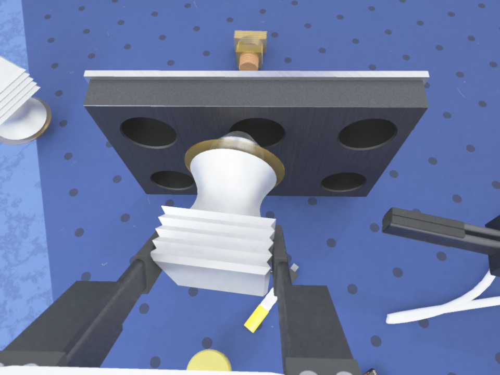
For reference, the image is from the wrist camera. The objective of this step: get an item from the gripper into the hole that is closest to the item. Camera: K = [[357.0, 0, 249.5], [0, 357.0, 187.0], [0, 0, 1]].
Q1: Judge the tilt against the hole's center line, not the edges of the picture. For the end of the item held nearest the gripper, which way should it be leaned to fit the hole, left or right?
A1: right
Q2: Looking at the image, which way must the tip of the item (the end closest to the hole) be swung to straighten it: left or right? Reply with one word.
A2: left
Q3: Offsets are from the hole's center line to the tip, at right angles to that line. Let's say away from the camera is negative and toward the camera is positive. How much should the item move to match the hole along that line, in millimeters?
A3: -3 mm
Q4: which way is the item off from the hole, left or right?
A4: left
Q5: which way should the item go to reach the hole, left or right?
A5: right
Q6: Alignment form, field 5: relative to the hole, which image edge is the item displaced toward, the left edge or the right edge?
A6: Left edge
